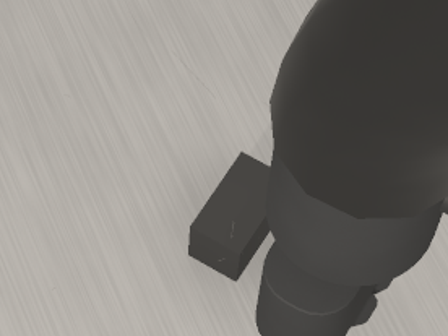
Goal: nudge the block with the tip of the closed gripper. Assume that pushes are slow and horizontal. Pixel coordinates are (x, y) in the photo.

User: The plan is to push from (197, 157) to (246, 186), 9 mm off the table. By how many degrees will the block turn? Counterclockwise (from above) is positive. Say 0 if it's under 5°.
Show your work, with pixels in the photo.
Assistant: In the photo, it goes mostly right.
The center of mass is at (238, 216). Projected to the push's height, it's at (238, 222).
The push's line passes above the center of mass.
Pushing right, above the center of mass, turns it clockwise.
Answer: -35
